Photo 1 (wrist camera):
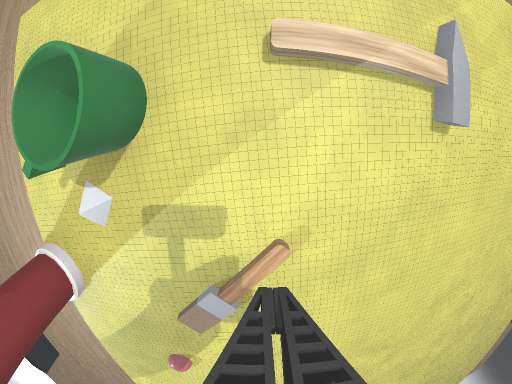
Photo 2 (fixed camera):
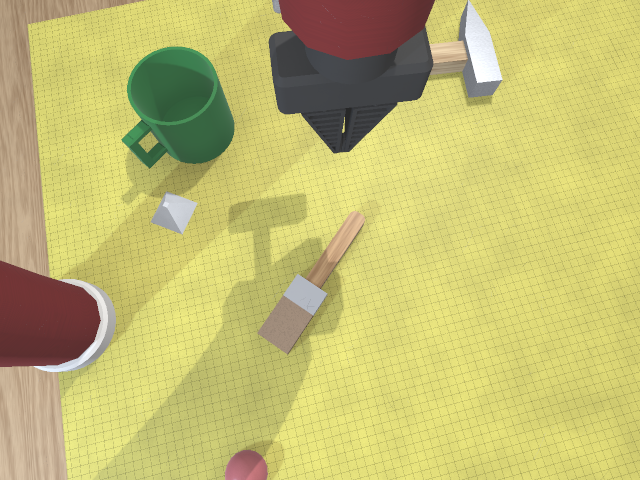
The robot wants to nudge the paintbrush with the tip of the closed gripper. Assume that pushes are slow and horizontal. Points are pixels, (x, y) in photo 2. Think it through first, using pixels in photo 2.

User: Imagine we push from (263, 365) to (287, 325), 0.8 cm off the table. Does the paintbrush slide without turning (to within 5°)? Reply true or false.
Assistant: Center of mass: (311, 286)
The line of the push goes through the center of mass.
That leaves almost no lever to turn it.
Answer: true
